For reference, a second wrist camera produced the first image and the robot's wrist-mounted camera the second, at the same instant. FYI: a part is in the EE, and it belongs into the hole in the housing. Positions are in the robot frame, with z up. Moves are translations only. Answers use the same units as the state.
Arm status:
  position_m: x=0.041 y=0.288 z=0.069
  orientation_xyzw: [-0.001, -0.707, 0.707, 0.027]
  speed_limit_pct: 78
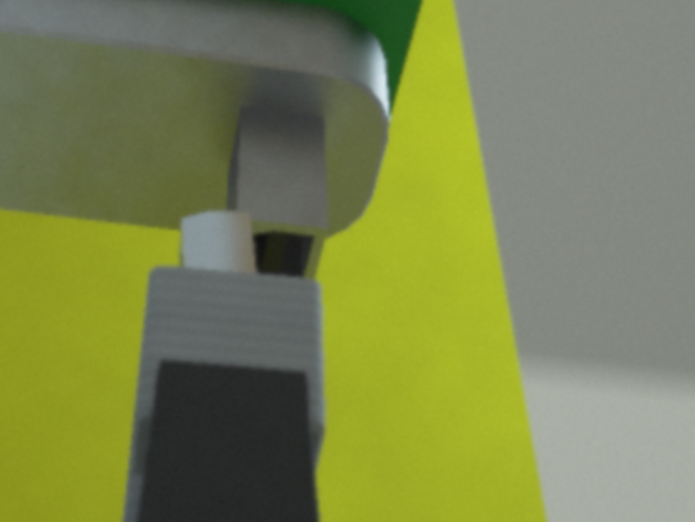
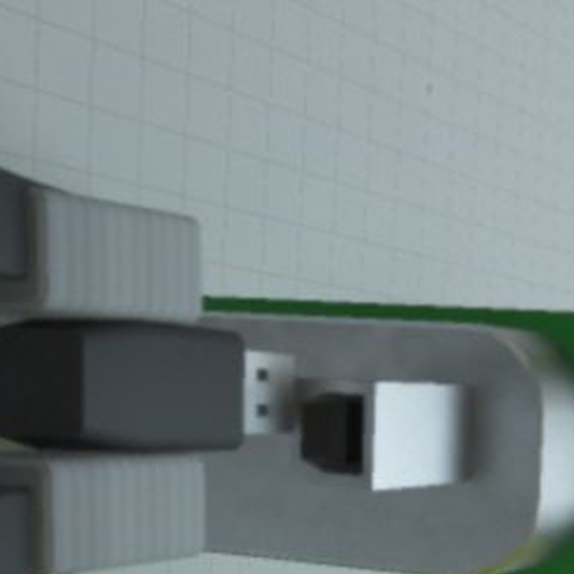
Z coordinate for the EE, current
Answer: 0.069 m
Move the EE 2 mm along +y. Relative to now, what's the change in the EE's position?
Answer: x=0.000 y=0.002 z=0.000
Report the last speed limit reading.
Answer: 78%
